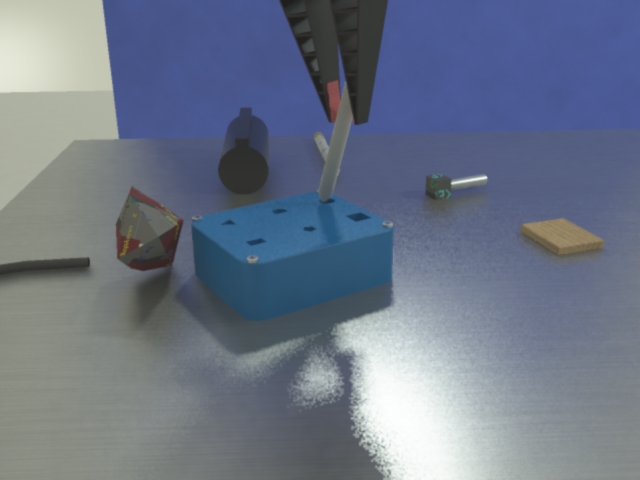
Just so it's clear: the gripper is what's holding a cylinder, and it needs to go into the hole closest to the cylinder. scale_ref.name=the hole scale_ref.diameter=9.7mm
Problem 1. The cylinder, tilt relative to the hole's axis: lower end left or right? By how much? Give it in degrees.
Left, 11.8 degrees

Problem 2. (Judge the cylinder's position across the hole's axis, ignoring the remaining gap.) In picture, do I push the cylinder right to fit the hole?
Yes

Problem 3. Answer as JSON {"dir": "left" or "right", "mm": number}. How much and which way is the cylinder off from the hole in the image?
{"dir": "left", "mm": 2.2}

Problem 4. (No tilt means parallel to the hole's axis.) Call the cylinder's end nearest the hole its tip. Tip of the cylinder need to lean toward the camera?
Yes

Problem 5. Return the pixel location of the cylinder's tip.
(323, 200)

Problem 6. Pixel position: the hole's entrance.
(327, 200)

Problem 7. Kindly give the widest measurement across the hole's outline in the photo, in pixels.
16 px

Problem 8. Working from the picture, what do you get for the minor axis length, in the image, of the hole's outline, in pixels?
5 px

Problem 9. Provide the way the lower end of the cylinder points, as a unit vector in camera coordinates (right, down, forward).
[-0.19, 0.74, 0.64]

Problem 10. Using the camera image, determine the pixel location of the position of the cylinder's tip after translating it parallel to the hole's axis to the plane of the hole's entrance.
(323, 202)
